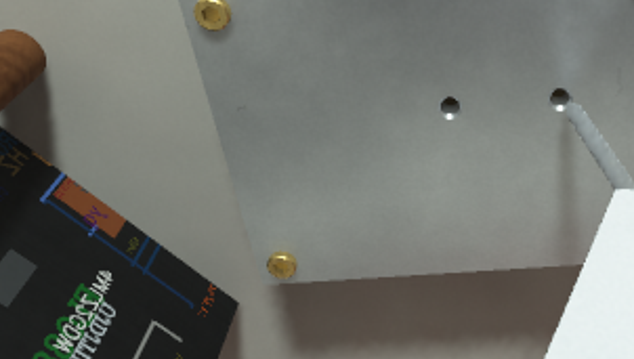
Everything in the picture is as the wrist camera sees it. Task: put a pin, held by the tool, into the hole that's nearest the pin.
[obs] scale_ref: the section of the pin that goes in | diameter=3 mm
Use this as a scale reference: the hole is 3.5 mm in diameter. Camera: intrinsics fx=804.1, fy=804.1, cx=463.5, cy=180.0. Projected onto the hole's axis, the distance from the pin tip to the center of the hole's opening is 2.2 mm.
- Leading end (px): [568, 102]
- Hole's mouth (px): [560, 99]
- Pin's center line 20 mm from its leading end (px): [601, 151]
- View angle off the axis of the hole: 27°
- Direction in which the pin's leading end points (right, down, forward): [-0.14, -0.47, 0.87]
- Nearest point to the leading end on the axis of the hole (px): [561, 104]
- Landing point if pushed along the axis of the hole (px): [566, 96]
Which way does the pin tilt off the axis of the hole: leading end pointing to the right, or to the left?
Left
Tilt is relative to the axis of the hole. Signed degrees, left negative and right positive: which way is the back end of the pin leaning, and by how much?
+10°
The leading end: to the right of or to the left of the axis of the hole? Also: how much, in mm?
1.3 mm right
